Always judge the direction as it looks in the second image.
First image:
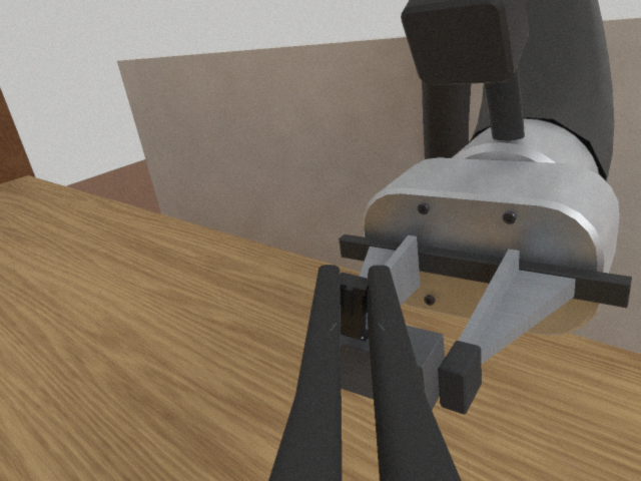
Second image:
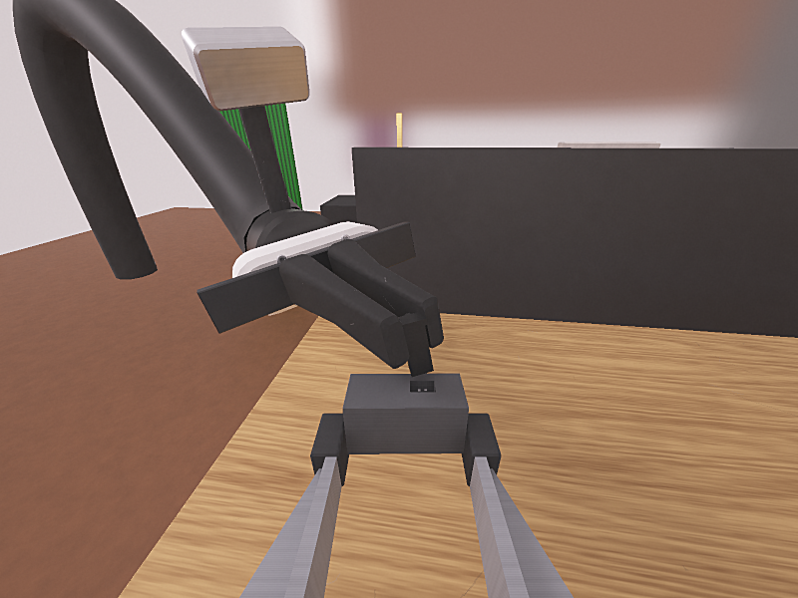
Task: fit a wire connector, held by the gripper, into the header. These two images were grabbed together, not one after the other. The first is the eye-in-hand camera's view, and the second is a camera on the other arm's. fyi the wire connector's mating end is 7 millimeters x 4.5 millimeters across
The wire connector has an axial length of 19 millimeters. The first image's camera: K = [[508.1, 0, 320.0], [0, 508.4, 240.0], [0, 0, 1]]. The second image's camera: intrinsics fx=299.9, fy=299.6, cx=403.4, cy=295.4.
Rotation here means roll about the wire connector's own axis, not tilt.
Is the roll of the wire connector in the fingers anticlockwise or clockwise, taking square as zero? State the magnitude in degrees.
21° clockwise

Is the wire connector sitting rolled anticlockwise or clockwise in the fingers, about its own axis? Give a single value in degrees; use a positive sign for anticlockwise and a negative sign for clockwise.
-21
